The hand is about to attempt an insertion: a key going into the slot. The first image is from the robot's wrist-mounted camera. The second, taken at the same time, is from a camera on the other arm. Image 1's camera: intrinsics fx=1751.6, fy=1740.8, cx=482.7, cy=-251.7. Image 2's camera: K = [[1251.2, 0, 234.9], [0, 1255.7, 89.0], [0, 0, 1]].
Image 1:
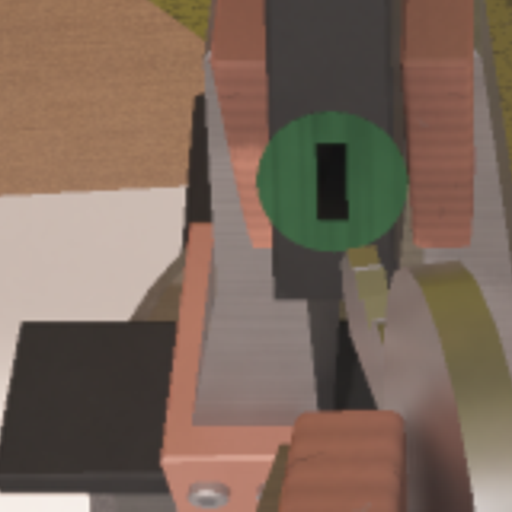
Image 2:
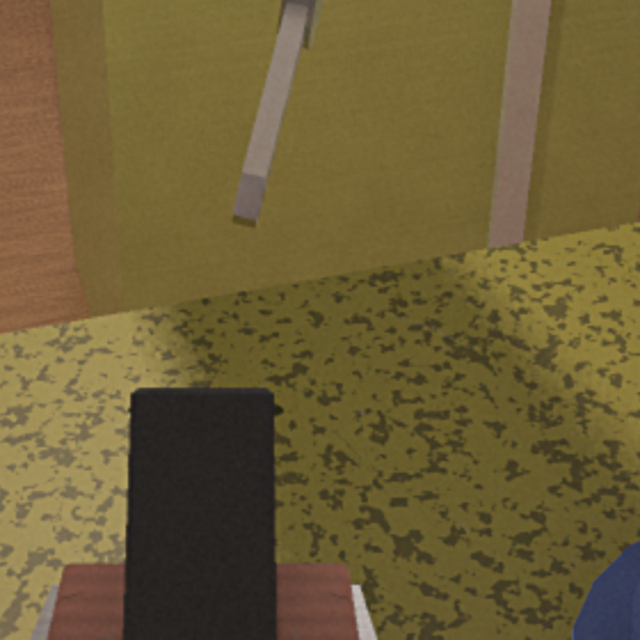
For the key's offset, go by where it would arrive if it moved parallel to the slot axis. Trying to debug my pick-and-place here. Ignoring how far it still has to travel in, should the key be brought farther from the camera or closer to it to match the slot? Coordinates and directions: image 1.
Farther
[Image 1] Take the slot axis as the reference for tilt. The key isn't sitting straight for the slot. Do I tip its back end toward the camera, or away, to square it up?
Away
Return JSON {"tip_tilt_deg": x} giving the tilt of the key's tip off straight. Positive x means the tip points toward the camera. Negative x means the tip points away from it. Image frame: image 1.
{"tip_tilt_deg": -7}
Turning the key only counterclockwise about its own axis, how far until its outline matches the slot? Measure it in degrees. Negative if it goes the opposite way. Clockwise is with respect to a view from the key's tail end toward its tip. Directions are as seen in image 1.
-1
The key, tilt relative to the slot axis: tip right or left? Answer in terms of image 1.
left
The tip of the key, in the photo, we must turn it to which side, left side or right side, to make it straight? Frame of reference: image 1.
right
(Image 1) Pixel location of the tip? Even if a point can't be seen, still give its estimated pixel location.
(355, 272)
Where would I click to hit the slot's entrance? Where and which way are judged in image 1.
(332, 182)
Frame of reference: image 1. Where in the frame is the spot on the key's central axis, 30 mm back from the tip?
(443, 485)
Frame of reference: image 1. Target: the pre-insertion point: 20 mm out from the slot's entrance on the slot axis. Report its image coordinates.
(308, 304)
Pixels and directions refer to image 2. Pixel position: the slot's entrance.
(206, 411)
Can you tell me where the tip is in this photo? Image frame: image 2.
(244, 221)
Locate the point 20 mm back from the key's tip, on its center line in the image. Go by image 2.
(294, 26)
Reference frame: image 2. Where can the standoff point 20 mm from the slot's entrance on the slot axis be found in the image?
(208, 175)
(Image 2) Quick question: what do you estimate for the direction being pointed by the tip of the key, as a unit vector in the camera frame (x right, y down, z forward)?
[-0.24, 0.86, -0.45]
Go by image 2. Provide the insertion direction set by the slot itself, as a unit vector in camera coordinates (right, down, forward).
[0.00, 0.92, -0.40]
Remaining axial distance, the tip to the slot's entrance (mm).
16.0 mm
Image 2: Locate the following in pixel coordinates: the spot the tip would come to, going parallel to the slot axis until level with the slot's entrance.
(244, 411)
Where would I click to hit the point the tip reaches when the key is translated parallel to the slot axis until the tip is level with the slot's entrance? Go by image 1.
(369, 178)
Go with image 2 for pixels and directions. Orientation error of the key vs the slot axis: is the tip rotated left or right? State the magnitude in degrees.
left, 14°
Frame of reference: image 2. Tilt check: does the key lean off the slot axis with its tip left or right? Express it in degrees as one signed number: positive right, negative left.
-14
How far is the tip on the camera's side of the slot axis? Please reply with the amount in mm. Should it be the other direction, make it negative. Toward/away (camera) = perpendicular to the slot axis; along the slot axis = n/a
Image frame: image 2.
-0.3
